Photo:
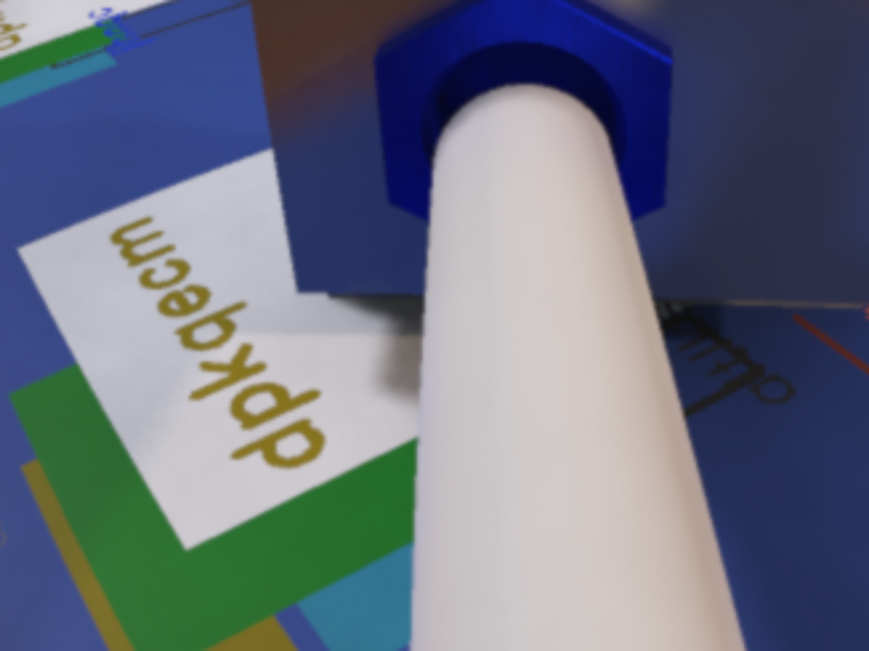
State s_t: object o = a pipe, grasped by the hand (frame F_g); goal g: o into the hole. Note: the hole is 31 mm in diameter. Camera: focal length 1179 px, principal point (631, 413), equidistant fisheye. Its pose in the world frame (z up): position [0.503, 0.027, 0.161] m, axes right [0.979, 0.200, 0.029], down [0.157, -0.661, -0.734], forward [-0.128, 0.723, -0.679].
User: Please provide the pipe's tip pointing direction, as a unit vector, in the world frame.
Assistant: [-0.31, 0.94, -0.13]
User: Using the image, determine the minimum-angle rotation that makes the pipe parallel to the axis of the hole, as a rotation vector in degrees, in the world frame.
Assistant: [7, 2, -6]
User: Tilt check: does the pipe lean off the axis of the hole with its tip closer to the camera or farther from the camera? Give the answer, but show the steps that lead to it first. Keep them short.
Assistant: Tip at (523, 169)
50 mm back along its center line: (539, 327)
If it were straight, that would be at (496, 370)
The difference has a component of 44.2 px closer to the camera
At about 6.06 px/mm, that's 44.2 / 6.06 = 7.3 mm
Its tail end leans asin(7.3 / 50) = 8° that way, so its tip points farther from the camera
Final answer: Farther
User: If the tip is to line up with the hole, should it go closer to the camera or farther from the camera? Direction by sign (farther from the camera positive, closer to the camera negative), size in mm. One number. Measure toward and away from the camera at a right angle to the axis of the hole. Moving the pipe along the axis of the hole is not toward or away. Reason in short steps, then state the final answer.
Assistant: Tip at (523, 169), hole at (523, 135)
Gap along the axis ≈ 6.3 mm
Pushed straight in, it lands at (526, 149)
Its miss has a component of 14.3 px farther from the camera
Scale that way ≈ 5.21 px/mm
Offset = 14.3 / 5.21 = 2.7 mm
Final answer: -2.7
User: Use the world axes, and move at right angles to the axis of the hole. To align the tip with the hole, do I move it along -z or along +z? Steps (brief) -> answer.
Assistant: Move right ≈ -0.8 mm, along [0.97, 0.20, -0.15]
Move farther from the camera ≈ -2.7 mm, along [-0.14, -0.03, -0.99]
z: -0.8 × -0.15 + -2.7 × -0.99 = 2.8 mm
Final answer: +z
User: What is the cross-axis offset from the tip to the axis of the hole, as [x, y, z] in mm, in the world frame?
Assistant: [-0.4, -0.1, 2.8]
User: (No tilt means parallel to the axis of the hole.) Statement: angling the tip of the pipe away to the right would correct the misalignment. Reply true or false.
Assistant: true
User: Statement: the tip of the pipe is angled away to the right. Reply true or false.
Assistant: false
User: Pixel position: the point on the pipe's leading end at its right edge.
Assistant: (611, 178)
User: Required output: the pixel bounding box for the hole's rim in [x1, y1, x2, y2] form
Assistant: [430, 51, 616, 212]
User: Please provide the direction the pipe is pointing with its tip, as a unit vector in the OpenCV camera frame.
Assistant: [-0.12, -0.57, 0.81]
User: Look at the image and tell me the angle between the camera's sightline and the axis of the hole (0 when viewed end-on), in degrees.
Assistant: 30
